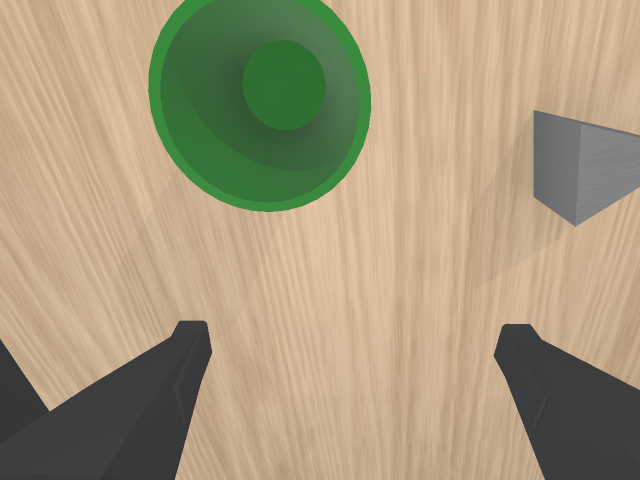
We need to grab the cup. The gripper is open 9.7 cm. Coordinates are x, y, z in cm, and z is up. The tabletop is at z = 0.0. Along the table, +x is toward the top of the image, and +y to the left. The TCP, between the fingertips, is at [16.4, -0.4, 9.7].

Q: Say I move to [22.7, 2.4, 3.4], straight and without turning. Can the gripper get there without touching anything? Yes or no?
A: Yes
